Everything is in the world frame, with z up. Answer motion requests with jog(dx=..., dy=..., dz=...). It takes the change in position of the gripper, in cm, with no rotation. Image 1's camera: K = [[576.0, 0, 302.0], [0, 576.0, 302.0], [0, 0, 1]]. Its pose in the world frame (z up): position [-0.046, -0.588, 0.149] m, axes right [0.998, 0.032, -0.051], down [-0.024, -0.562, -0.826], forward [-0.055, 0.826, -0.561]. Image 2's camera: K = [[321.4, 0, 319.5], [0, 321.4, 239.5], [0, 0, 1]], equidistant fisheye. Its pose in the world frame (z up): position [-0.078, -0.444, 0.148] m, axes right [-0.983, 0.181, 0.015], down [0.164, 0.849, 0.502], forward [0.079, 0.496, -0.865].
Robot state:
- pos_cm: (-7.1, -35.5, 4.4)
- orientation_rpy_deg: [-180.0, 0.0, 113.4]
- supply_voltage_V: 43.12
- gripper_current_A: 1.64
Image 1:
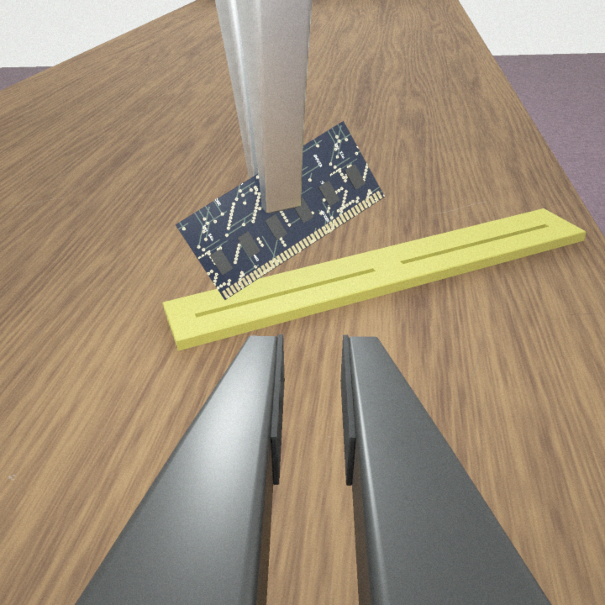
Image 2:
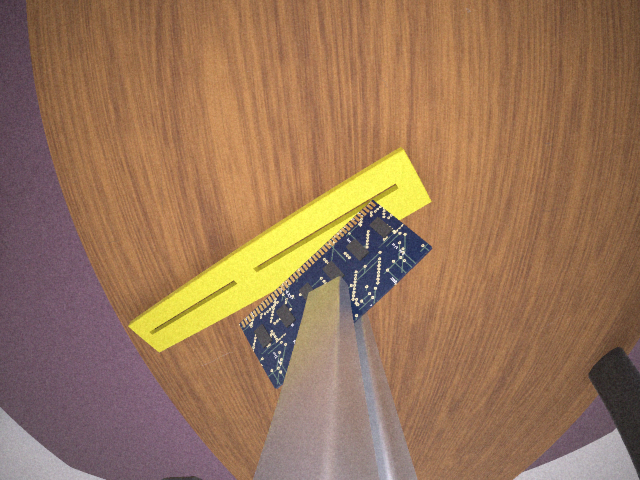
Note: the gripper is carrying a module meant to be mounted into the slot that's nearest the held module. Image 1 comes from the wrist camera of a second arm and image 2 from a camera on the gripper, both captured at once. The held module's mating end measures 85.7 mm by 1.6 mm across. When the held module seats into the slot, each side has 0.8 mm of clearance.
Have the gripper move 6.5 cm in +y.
jog(dx=0.0, dy=6.5, dz=0.0)
